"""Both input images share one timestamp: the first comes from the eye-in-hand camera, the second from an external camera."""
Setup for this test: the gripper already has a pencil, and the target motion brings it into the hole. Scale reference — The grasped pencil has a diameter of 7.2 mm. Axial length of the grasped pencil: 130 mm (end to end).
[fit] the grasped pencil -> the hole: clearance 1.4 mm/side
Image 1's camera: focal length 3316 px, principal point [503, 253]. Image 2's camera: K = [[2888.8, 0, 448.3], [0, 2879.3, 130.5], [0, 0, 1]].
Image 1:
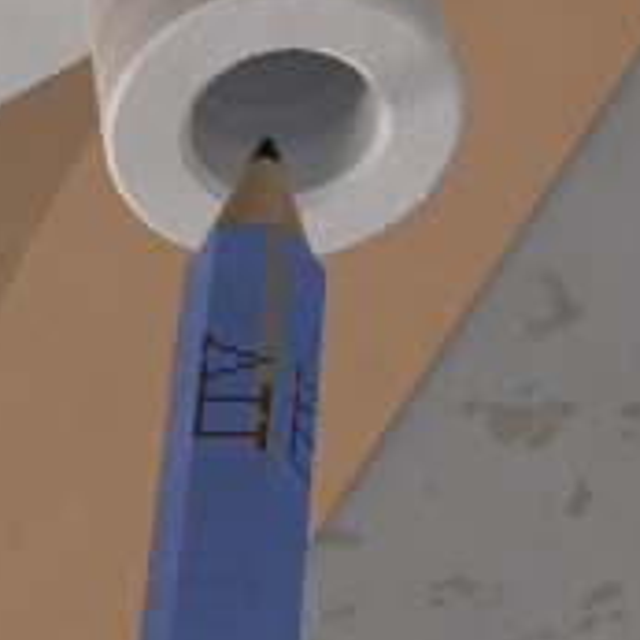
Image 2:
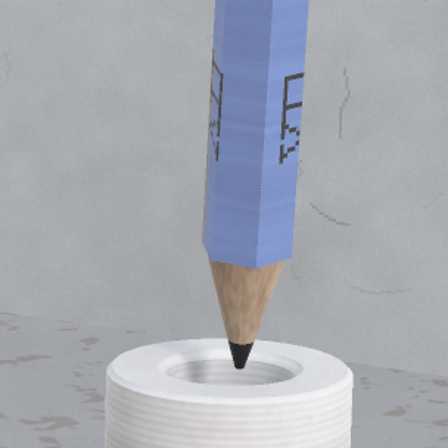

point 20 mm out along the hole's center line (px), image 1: [341, 400]
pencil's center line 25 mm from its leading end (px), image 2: [258, 61]
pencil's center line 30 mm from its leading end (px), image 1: [226, 568]
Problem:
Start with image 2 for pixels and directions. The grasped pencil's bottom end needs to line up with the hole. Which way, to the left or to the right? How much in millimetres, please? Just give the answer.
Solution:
left, 1 mm
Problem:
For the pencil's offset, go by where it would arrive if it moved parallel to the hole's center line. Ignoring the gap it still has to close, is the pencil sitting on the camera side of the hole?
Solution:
Yes
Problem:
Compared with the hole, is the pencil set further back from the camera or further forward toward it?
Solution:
Further forward
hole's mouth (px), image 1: [286, 131]
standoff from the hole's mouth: 0 mm
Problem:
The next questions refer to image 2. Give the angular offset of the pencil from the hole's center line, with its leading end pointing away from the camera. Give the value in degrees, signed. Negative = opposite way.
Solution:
11
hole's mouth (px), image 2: [230, 367]
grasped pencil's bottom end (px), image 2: [239, 367]
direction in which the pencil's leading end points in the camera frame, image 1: [0.01, -0.67, 0.75]
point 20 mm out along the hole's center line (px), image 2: [238, 111]
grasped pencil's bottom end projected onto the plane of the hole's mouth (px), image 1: [267, 140]
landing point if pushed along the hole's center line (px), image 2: [239, 370]
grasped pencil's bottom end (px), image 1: [267, 143]
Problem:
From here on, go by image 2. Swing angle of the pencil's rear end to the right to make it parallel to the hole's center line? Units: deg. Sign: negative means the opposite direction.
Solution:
-2
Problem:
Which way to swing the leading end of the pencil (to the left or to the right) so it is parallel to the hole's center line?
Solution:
right
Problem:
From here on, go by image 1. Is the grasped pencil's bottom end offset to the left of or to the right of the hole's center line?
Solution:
left
